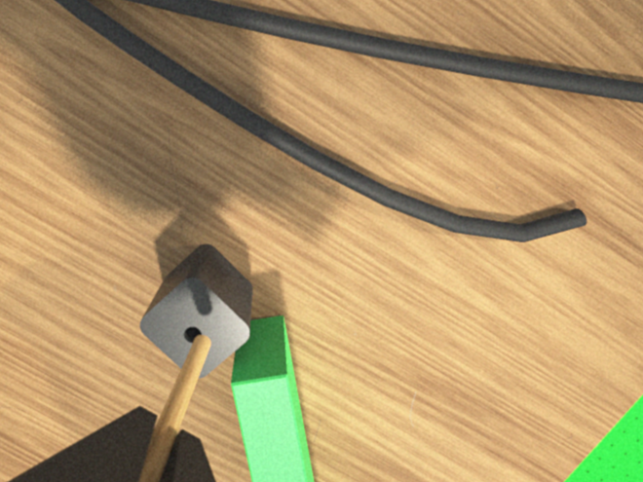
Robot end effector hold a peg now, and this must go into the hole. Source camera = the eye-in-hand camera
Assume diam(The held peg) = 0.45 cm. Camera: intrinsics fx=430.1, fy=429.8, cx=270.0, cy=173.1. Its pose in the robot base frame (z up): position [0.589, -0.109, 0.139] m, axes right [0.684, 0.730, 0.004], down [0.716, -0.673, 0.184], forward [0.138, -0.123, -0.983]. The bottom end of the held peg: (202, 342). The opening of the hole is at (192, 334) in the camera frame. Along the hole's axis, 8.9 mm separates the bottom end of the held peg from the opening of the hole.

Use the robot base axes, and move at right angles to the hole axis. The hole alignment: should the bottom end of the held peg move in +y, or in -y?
-y
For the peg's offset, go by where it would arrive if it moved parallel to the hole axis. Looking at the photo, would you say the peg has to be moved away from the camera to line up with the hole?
Yes
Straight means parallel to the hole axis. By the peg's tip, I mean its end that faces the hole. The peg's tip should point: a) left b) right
a
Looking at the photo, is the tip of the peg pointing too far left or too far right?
It's pointing too far right.
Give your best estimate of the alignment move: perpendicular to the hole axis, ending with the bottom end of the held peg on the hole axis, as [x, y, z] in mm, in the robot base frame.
[-0.5, -5.4, 0.0]
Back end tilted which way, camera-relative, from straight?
Away from the camera.
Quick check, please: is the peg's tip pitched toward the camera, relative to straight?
Yes
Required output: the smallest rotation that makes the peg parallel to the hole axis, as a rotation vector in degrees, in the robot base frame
[-4, 3, 0]
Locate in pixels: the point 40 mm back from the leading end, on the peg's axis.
(146, 477)
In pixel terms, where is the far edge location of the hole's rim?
(190, 342)
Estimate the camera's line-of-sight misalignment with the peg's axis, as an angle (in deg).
35 deg
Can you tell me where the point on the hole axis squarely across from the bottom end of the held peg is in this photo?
(186, 353)
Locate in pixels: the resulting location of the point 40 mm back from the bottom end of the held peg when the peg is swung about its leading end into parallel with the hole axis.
(167, 475)
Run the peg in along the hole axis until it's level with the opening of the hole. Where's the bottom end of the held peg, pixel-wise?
(207, 324)
